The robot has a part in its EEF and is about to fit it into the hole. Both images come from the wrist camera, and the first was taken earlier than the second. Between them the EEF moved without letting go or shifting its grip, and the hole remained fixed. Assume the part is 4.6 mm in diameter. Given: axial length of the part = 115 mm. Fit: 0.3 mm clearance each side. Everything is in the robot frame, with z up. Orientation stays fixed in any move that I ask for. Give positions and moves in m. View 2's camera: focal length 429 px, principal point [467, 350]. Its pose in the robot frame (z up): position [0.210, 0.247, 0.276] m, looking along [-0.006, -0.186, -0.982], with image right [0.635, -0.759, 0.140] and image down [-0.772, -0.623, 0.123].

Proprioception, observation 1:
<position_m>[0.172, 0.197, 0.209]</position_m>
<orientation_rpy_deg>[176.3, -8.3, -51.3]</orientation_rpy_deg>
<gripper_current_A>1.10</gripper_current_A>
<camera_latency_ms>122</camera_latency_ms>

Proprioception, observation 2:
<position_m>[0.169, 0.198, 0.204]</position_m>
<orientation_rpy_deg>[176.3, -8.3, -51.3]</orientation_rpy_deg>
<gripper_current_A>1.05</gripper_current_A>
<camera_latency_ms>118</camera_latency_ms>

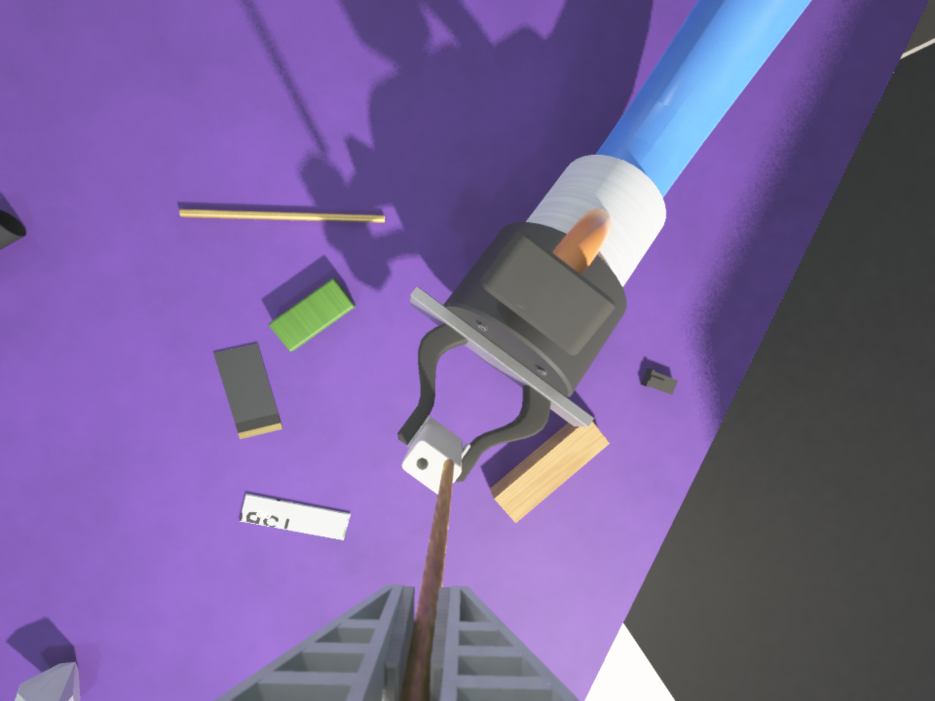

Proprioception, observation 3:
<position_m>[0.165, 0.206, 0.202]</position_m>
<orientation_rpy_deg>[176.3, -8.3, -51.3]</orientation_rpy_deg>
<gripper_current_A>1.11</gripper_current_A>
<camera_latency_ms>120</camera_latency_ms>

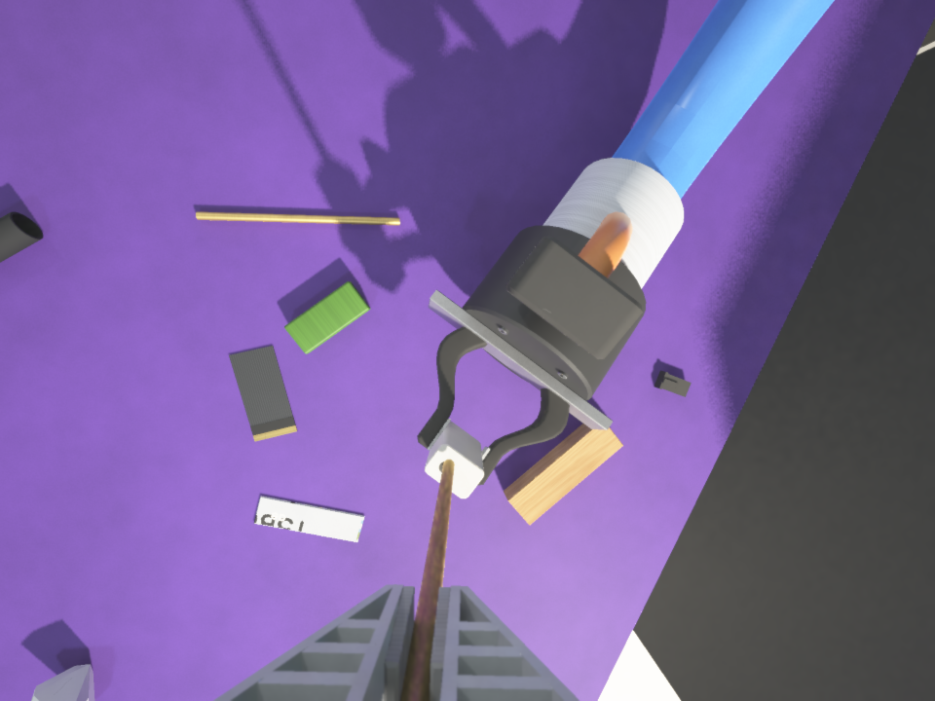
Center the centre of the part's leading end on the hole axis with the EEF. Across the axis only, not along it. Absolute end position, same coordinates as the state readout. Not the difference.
[0.162, 0.206, 0.202]
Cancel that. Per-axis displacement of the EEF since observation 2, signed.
[-0.004, 0.008, -0.002]
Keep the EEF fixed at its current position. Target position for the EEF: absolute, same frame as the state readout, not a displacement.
[0.165, 0.206, 0.202]
